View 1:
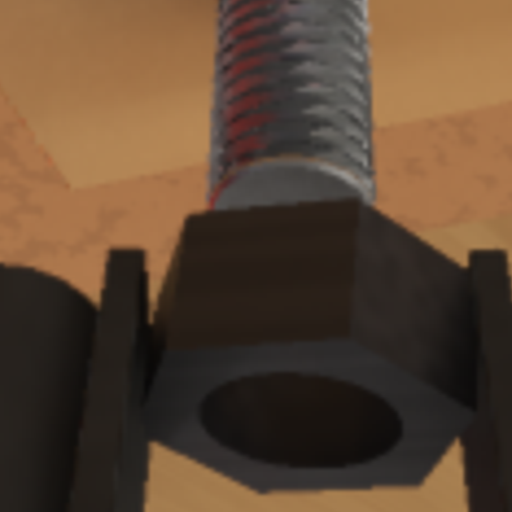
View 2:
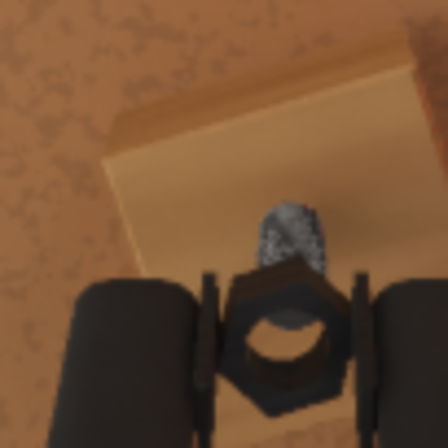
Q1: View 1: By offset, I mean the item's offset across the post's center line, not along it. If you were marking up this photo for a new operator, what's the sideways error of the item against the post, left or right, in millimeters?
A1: Right, 1.0 mm
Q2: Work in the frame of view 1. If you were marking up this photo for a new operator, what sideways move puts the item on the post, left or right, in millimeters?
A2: Left, 1.0 mm
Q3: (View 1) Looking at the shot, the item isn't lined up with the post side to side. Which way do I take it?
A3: Left
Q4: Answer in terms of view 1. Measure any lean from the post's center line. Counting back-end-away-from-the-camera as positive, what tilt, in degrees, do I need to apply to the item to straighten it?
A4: -2 degrees
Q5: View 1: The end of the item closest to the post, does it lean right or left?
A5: It leans right.
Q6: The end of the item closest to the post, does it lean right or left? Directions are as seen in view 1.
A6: It leans right.
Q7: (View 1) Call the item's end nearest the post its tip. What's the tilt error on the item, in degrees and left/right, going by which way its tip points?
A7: 5° right
